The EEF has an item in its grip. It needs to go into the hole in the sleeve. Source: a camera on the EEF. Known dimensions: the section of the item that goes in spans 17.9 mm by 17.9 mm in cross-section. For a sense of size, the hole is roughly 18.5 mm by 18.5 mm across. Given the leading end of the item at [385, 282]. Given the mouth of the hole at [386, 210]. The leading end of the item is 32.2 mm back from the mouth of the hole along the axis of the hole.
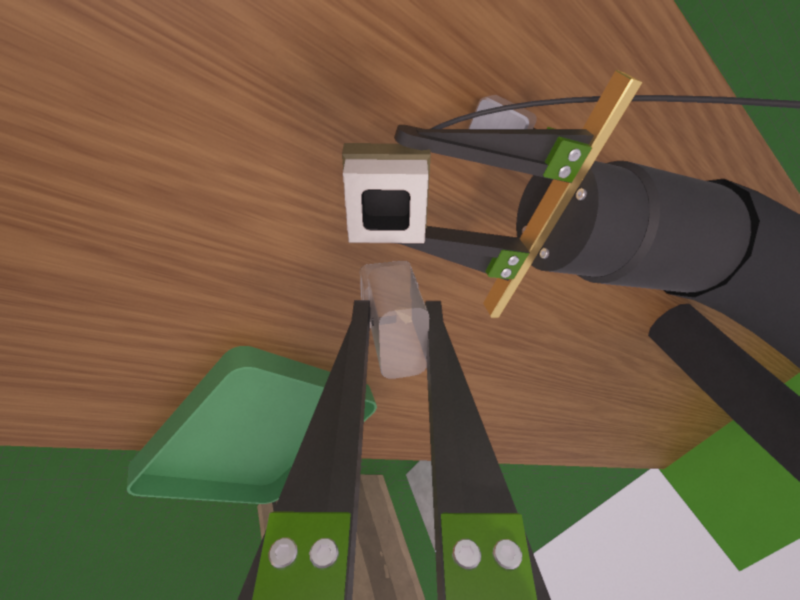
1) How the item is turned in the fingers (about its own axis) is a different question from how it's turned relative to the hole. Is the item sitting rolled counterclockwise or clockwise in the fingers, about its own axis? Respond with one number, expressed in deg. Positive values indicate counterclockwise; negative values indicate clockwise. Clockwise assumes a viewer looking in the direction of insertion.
+0.7
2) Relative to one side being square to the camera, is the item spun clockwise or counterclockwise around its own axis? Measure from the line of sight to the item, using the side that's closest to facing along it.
clockwise
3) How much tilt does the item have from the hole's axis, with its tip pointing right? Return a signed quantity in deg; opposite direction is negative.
-11.0
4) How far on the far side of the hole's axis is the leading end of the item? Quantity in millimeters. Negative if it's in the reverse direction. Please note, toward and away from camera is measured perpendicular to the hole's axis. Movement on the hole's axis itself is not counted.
+9.0
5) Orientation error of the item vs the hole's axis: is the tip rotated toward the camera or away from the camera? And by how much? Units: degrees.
7.5° away
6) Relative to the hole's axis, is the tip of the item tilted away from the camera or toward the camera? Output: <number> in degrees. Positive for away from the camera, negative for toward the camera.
+7.5
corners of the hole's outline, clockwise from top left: [361, 189], [410, 190], [408, 230], [363, 230]
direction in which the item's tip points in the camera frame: [-0.20, -0.59, 0.78]
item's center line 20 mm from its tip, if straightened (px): [383, 323]
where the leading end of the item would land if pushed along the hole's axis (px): [387, 229]
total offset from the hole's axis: 9.1 mm
